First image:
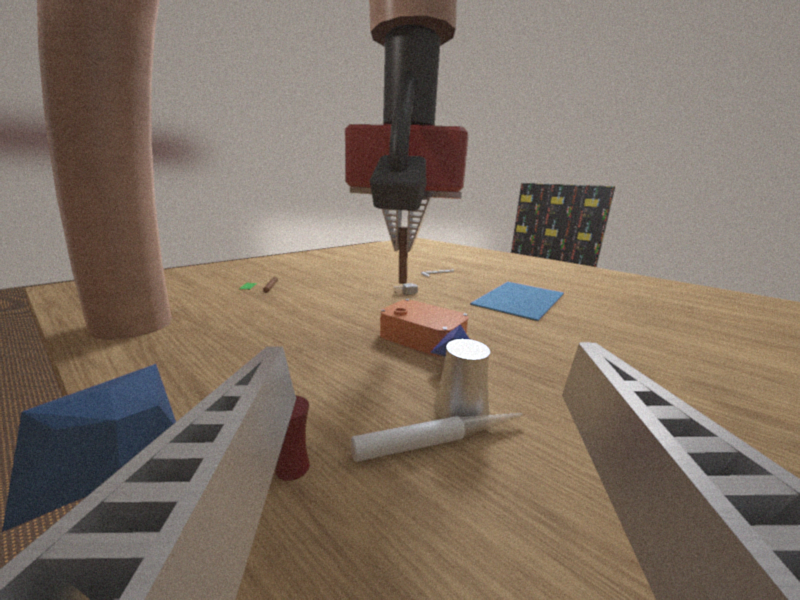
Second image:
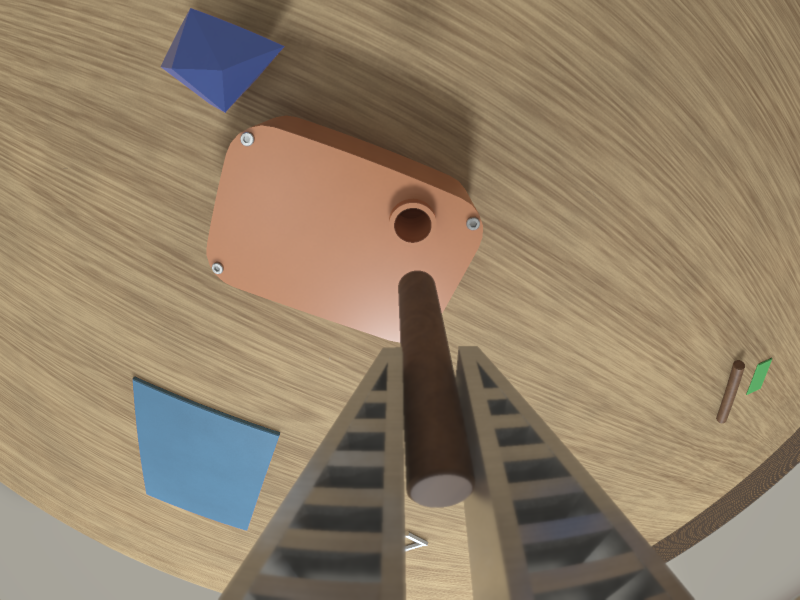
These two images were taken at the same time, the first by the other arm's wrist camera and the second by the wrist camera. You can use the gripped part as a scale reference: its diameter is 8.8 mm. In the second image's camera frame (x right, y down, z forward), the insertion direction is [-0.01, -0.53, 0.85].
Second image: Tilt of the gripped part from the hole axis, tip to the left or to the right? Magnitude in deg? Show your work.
Tip at (416, 286)
50 mm back along its center line: (438, 461)
If it were straight, that would be at (430, 470)
The difference has a component of 8.0 px to the right
At about 7.46 px/mm, that's 8.0 / 7.46 = 1.1 mm
Its back end leans asin(1.1 / 50) = 1° that way, so its tip points to the left
Final answer: Left, 1°

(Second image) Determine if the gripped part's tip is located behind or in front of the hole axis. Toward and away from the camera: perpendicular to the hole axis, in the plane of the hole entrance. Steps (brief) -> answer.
The second image: tip at (416, 286), hole at (412, 225)
The first image: tip at (402, 283), hole at (400, 309)
Let g be the gap along the axis, d the offset away from the second image's camera, and s the offset to the right in the second image
s ≈ -0.4 mm
In the second image it looks 14.1 mm out along the axis: 0.36 g + 0.93 d = 14.1
In the first image it looks 26.6 mm out along the axis: 0.94 g + 0.34 d + 0.03 s = 26.6
Solving: g = 26.5 mm, d = 4.9 mm
Final answer: Behind

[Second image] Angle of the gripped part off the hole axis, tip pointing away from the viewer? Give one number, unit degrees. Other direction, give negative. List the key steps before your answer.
If it were straight, the gripped part would be seen about 30° from end-on
It's seen about 28° from end-on
Its back end leans 30 - 28 = 2° toward the viewer, so its tip points away from the viewer
Final answer: 2
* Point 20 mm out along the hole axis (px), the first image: (401, 290)
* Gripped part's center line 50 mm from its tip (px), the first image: (403, 232)
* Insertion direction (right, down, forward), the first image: [-0.05, 0.94, 0.33]
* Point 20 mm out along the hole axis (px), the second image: (415, 255)
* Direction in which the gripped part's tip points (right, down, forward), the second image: [-0.02, -0.49, 0.87]
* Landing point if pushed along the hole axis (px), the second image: (412, 241)
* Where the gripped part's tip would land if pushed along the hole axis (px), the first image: (401, 308)
